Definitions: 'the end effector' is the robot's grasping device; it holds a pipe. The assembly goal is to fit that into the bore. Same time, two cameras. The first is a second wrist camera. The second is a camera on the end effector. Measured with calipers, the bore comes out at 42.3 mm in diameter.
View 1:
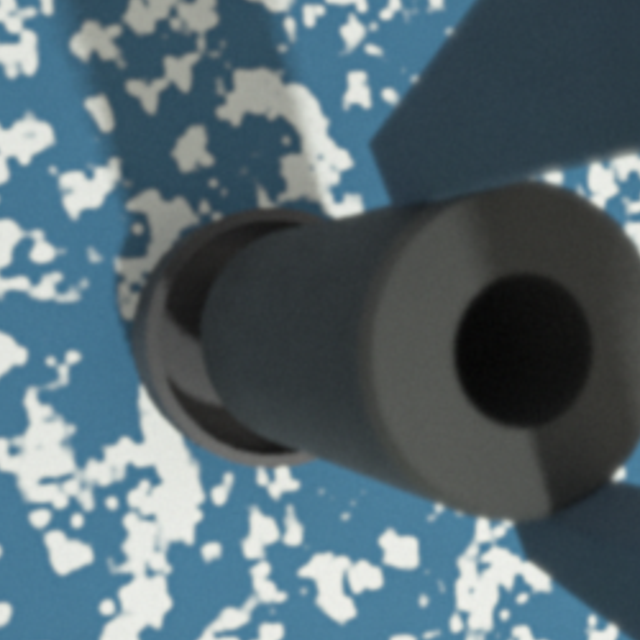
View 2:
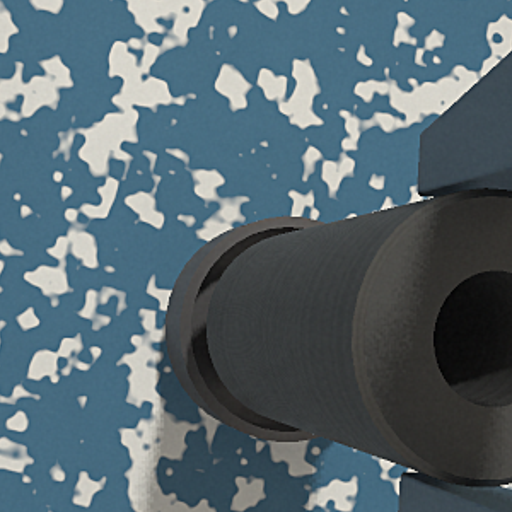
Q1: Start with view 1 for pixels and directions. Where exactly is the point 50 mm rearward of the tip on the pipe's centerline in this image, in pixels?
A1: [425, 344]
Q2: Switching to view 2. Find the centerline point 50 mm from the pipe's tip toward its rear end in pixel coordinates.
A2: [406, 334]
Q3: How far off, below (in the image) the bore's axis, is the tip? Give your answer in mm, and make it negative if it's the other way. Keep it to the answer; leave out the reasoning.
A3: -0.4
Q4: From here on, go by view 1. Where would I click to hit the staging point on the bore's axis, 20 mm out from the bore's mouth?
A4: [310, 340]
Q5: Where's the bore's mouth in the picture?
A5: [276, 338]
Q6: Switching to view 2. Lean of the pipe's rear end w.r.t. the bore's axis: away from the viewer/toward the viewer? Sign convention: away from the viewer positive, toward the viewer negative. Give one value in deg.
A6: 0
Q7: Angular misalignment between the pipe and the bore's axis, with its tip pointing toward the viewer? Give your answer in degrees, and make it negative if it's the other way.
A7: 0
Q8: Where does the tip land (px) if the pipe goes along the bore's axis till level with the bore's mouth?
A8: [281, 327]
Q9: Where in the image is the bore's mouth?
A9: [291, 329]
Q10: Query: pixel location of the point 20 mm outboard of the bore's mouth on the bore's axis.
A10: [324, 332]
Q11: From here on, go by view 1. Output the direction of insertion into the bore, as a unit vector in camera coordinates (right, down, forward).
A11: [-0.31, -0.04, 0.95]
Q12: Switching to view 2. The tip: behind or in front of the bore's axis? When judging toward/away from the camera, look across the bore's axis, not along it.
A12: In front
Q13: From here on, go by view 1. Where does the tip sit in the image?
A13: [307, 337]
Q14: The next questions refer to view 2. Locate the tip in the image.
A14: [298, 328]
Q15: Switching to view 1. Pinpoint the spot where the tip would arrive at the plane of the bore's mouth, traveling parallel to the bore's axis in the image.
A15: [287, 335]
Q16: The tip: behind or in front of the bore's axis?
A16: Behind
